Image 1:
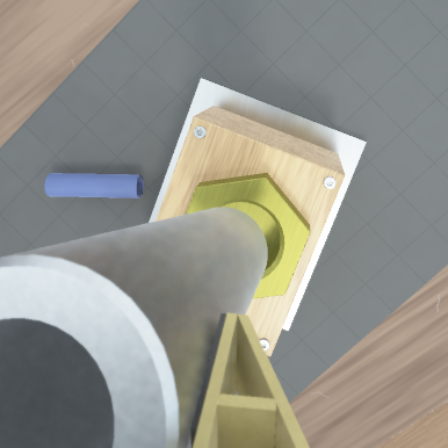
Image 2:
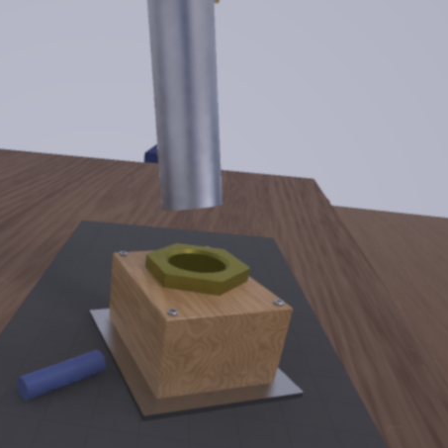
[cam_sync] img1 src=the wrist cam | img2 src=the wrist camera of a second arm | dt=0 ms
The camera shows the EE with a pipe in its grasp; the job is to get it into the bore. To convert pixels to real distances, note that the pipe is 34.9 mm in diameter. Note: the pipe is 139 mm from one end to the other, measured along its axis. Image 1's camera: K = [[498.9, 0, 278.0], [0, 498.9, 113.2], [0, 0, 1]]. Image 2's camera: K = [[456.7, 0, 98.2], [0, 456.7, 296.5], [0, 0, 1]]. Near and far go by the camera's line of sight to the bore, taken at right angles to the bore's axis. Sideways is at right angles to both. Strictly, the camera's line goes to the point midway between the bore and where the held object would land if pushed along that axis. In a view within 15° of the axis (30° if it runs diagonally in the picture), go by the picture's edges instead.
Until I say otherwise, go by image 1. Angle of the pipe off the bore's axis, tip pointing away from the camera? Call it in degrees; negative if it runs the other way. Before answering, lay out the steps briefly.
Tip at (221, 253)
50 mm back along its center line: (193, 277)
If it were straight, that would be at (191, 324)
The difference has a component of 41.5 px closer to the camera
At about 3.35 px/mm, that's 41.5 / 3.35 = 12.4 mm
Its back end leans asin(12.4 / 50) = 14° that way, so its tip points farther from the camera
So: 14
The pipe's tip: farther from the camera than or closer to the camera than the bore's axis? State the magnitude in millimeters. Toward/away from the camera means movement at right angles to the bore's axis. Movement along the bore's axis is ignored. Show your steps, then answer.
Image 1: tip at (221, 253), bore at (240, 241)
Image 2: tip at (191, 206), bore at (197, 260)
Let g be the gap along the axis, d the offset away from image 1's camera, and s the offset to the right in image 1
s ≈ -5.4 mm
In image 1 it looks 6.3 mm out along the axis: 0.38 g + 0.92 d + 0.03 s = 6.3
In image 2 it looks 30.5 mm out along the axis: 0.94 g - 0.31 d + 0.17 s = 30.5
Solving: g = 31.5 mm, d = -6.0 mm
So: 6.0 mm closer
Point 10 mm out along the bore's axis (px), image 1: (237, 250)
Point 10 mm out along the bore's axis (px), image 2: (199, 244)
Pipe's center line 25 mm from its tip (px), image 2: (189, 162)
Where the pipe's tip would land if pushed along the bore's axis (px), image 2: (184, 257)
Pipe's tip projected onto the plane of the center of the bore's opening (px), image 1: (233, 225)
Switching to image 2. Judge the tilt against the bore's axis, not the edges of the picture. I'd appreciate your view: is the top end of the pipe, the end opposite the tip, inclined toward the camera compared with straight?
No
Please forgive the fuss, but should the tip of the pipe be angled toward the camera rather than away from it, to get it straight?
No
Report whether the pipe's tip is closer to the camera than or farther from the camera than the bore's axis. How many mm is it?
2.8 mm farther
